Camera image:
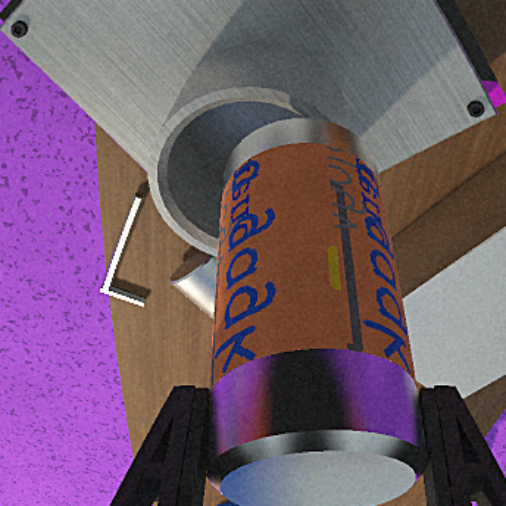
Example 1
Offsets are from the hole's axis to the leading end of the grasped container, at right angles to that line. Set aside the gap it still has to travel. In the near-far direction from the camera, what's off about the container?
It's too near the camera.
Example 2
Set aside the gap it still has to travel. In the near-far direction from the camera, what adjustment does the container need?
Move it farther from the camera.
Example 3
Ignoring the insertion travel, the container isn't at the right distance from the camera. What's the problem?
It's too close to the camera.
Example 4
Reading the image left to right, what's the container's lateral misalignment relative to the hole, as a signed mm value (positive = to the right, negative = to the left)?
+11.4 mm
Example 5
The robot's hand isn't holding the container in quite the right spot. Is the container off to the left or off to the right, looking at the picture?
It's off to the right.
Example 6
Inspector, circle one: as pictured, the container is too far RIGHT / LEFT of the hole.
Right
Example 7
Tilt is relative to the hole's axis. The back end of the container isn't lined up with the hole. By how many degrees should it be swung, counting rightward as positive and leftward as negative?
-4°
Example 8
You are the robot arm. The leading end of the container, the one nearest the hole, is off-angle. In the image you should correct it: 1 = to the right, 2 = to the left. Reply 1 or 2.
1
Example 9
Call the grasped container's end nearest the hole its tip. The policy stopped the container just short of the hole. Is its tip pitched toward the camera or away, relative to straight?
Its tip is pitched toward the camera.
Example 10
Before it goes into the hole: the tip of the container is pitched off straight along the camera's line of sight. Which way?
Toward the lens
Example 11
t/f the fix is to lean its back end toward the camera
true
